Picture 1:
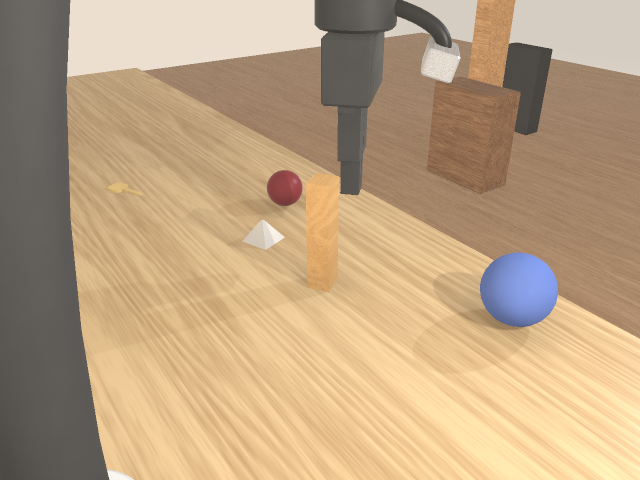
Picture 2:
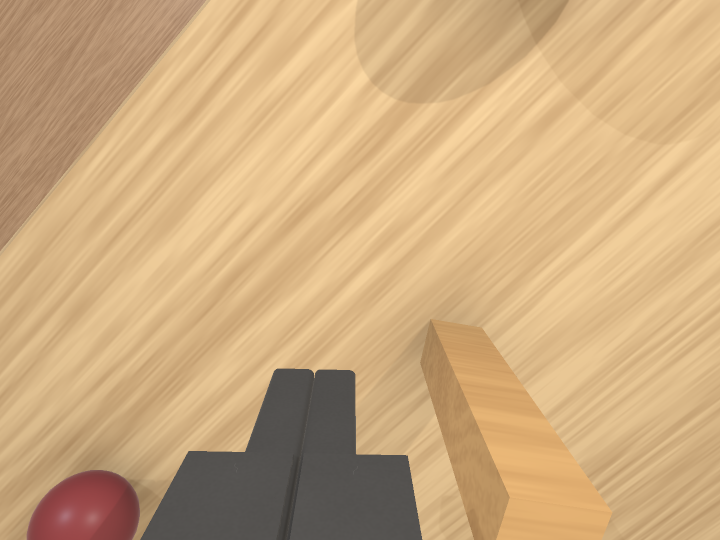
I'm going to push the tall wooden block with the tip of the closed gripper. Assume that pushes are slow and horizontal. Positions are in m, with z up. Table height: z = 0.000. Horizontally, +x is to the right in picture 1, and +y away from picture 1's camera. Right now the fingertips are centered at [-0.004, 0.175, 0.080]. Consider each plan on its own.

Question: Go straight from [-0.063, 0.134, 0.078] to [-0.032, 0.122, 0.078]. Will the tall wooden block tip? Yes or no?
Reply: Yes

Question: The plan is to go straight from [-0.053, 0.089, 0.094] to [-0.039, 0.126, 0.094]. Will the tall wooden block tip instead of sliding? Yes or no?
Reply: Yes

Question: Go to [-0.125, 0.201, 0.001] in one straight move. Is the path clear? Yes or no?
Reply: No

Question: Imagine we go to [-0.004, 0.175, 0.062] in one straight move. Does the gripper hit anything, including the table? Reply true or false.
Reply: false

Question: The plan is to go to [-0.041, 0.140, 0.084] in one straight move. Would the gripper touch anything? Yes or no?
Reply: Yes
